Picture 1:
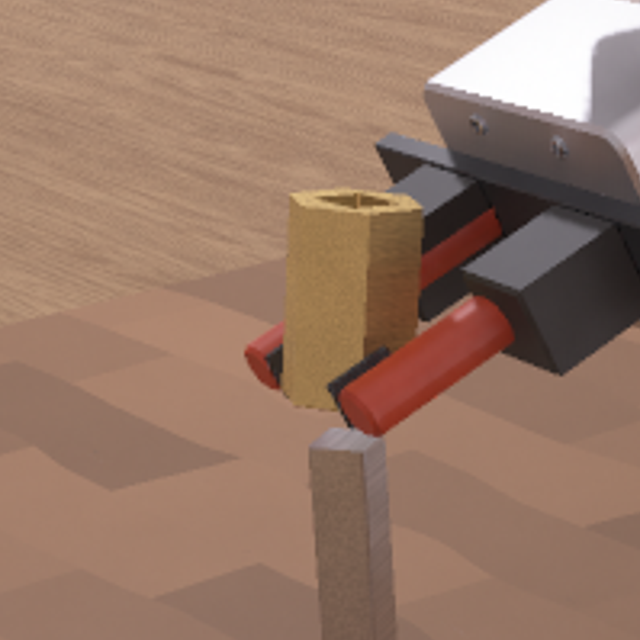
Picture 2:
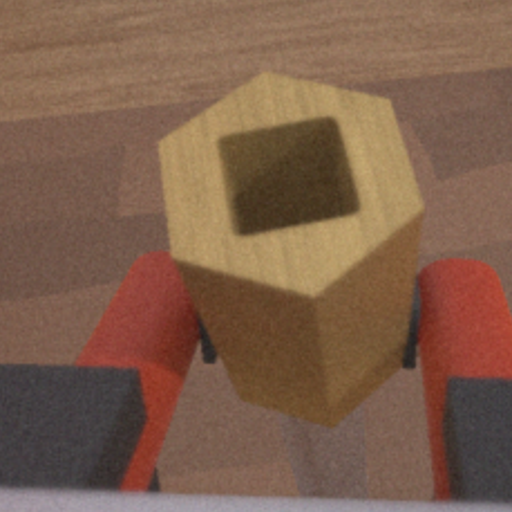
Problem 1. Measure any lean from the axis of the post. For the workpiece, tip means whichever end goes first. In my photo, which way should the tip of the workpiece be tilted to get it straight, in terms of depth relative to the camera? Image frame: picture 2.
Toward the camera

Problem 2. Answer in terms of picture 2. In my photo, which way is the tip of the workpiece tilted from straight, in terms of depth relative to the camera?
Away from the camera

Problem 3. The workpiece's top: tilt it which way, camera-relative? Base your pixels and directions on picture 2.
Away from the camera.

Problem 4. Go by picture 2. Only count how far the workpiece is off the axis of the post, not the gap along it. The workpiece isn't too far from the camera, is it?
No, it isn't.

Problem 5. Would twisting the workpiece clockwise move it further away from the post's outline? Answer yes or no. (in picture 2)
Yes

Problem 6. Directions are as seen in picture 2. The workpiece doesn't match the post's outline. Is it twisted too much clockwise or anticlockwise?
clockwise

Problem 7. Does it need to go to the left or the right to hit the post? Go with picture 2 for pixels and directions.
left
